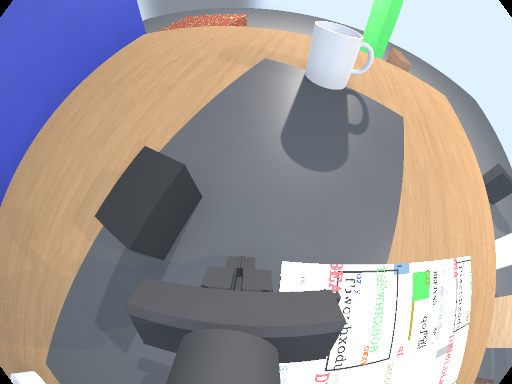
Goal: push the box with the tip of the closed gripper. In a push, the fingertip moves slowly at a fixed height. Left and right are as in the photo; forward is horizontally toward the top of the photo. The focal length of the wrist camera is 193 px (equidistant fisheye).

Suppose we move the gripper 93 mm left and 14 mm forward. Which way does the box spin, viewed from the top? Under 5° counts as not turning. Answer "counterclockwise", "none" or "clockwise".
clockwise

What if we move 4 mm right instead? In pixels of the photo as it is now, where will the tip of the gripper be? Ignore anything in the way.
(246, 260)

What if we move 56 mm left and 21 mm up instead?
(167, 253)
